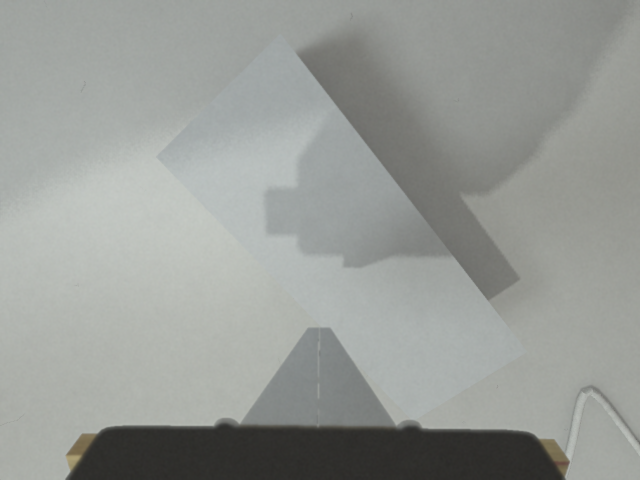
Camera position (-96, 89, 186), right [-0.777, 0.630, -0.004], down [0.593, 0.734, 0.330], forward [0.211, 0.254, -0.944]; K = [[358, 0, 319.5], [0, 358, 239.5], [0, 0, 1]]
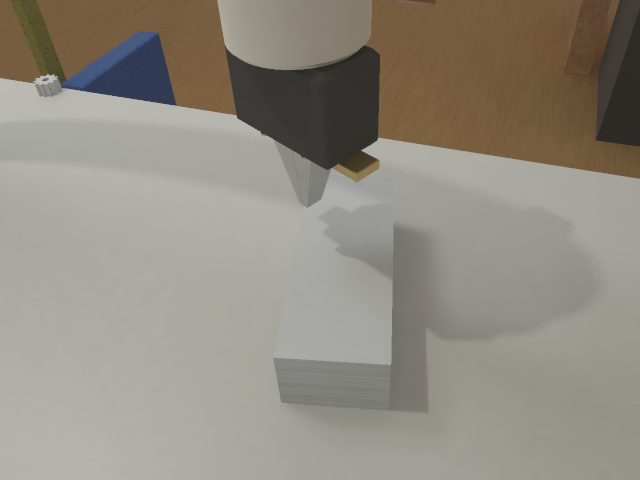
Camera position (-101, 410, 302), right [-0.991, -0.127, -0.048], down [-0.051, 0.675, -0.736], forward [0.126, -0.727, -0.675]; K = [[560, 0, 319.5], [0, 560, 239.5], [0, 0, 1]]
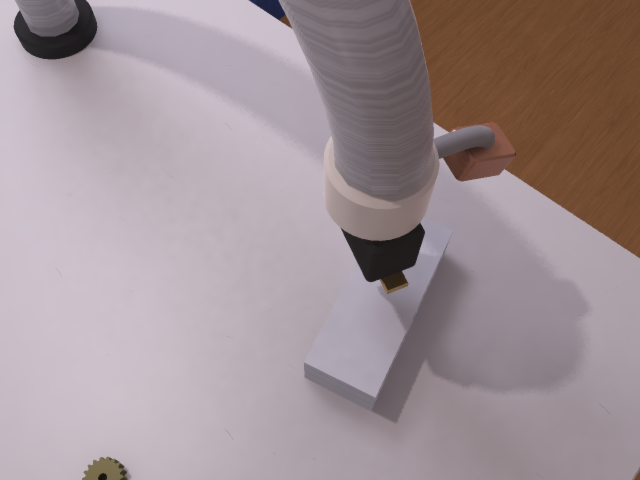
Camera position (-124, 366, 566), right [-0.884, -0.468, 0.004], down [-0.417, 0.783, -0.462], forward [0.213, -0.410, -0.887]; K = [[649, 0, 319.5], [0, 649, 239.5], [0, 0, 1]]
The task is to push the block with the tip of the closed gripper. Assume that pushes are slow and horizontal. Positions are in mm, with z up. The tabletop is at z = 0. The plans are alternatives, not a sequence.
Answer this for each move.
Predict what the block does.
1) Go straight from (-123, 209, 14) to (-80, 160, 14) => It slides, and turns clockwise by about 20° (seen from above).
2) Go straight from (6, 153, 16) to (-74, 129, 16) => It slides, and turns clockwise by about 25° (seen from above).
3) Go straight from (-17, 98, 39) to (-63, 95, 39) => It slides, and turns clockwise by about 20° (seen from above).
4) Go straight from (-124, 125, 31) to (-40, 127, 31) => It slides, and turns counterclockwise by about 40° (seen from above).
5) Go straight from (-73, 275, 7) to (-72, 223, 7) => It slides along with almost no turn.
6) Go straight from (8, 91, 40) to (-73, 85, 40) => It slides, and turns clockwise by about 20° (seen from above).
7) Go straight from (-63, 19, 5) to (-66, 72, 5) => It slides along with almost no turn.
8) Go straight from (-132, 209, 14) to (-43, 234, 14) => It slides, and turns clockwise by about 35° (seen from above).
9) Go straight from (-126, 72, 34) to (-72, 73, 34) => It slides, and turns counterclockwise by about 20° (seen from above).
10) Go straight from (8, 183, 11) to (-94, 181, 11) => It slides, and turns counterclockwise by about 40° (seen from above).
